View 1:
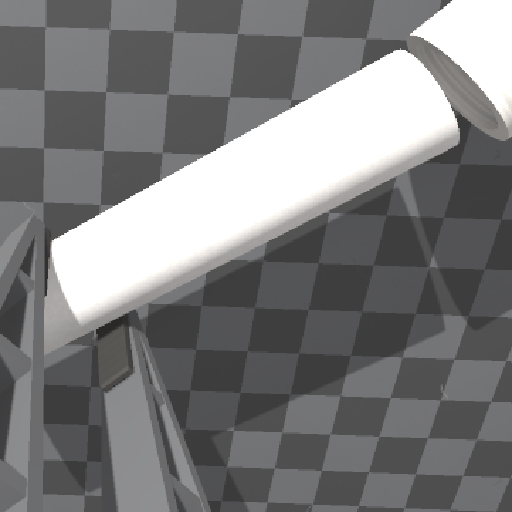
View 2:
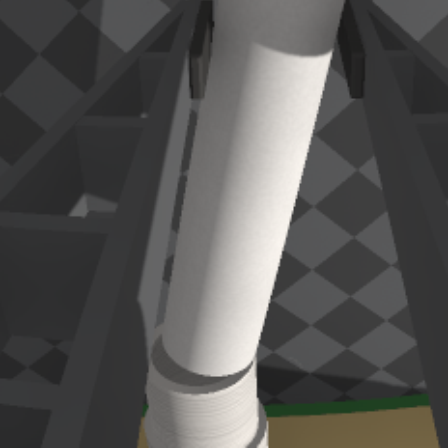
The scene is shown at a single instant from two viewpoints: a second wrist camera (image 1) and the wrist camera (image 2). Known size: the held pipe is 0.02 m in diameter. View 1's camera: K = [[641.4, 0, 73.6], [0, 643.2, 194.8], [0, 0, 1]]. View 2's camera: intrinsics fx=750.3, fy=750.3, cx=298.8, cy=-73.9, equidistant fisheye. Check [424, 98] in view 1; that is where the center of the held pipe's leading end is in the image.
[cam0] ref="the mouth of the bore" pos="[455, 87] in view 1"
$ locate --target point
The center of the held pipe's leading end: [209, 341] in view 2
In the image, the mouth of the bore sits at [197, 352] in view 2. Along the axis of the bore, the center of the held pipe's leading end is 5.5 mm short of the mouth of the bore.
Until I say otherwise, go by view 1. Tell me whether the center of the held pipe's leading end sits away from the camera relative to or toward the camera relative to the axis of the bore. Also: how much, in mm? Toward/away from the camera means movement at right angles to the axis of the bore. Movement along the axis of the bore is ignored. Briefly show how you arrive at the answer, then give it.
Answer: View 1: tip at [424, 98], bore at [455, 87]
View 2: tip at [209, 341], bore at [197, 352]
Let g be the gap along the axis, d the offset away from view 1's camera, and s the offset downward in view 1
s ≈ -1.7 mm
In view 1 it looks 4.7 mm out along the axis: 0.98 g + 0.21 d = 4.7
In view 2 it looks 2.2 mm out along the axis: 0.69 g + 0.67 d - 0.28 s = 2.2
Solving: g = 5.4 mm, d = -3.0 mm
So: 3.0 mm toward
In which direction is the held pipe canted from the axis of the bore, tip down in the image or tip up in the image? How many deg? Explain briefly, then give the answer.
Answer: Tip at [424, 98]
50 mm back along its center line: [178, 228]
If it were straight, that would be at [205, 262]
The difference has a component of 42.4 px up in the image
At about 5.08 px/mm, that's 42.4 / 5.08 = 8.3 mm
Its tail end leans asin(8.3 / 50) = 10° that way, so its tip points down in the image
So: 10° down
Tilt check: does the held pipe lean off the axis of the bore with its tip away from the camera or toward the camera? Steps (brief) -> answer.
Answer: If it were straight, the held pipe would be seen about 80° from end-on
It's seen about 74° from end-on
Its tail end leans 80 - 74 = 6° toward the camera, so its tip points away from the camera
So: away
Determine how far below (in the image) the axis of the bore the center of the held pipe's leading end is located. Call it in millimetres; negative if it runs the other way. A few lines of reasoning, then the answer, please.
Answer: Tip at [424, 98], bore at [455, 87]
Gap along the axis ≈ 5.5 mm
Pushed straight in, it lands at [451, 77]
Its miss has a component of 9.9 px up in the image
Scale that way ≈ 5.74 px/mm
Offset = 9.9 / 5.74 = 1.7 mm
So: -1.7
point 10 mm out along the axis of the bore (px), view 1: [406, 123]
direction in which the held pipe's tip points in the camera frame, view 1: [0.85, -0.48, -0.22]
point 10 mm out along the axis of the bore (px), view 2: [193, 321]
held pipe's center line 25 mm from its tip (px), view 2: [227, 256]
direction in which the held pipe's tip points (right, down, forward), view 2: [-0.20, 0.95, 0.24]
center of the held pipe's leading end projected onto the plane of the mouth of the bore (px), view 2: [210, 358]
